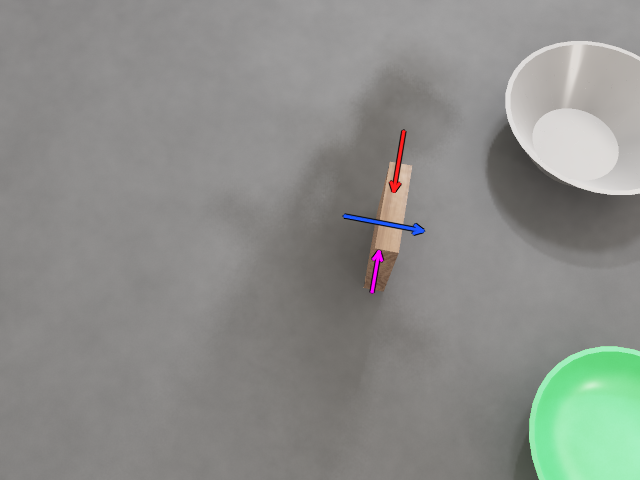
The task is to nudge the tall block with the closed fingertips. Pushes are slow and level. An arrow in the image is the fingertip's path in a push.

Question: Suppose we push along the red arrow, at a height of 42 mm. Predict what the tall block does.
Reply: It slides along with almost no turn.
